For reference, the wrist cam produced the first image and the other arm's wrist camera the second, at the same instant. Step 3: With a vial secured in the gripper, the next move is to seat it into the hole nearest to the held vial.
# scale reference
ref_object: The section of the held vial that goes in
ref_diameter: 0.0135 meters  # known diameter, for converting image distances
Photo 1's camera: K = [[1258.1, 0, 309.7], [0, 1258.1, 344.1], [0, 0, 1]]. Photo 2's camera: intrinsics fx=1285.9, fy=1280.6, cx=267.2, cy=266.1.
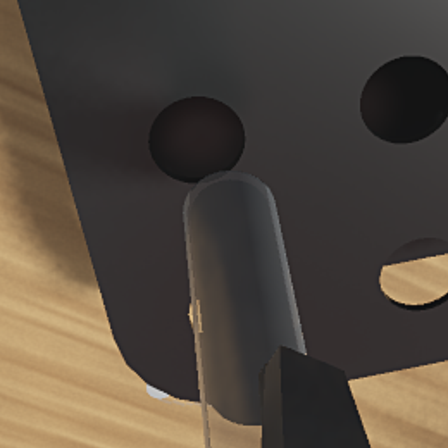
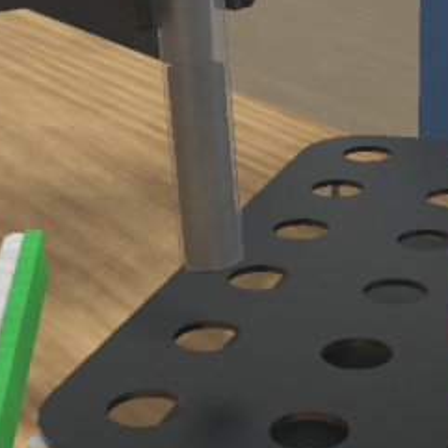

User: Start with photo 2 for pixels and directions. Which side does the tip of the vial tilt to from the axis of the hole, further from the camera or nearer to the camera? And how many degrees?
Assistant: 0°
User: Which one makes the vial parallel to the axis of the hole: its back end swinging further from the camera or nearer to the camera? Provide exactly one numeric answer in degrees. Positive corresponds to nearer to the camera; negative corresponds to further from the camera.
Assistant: 0
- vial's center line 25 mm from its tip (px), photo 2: (202, 149)
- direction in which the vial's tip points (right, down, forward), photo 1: [-0.13, -0.60, 0.79]
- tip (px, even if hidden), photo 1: (229, 207)
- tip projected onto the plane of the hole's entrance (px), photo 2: (216, 340)
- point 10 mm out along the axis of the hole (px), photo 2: (205, 293)
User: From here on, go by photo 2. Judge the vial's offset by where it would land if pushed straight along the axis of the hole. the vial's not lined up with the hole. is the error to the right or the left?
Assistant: to the right
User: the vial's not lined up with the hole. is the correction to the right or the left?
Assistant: to the left
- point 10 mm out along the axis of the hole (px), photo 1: (202, 171)
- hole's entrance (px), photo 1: (197, 140)
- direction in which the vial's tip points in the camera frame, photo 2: [0.06, 0.92, 0.38]
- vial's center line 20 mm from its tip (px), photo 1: (240, 284)
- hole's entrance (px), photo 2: (208, 335)
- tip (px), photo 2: (212, 262)
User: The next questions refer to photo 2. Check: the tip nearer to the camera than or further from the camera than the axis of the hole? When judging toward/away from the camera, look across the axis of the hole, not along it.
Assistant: nearer
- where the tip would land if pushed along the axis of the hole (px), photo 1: (217, 149)
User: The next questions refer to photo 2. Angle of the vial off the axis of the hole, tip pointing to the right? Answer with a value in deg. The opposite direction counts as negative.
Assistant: 2
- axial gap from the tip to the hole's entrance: 18 mm
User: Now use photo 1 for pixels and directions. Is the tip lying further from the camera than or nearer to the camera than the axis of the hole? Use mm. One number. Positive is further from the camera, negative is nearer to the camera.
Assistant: 2
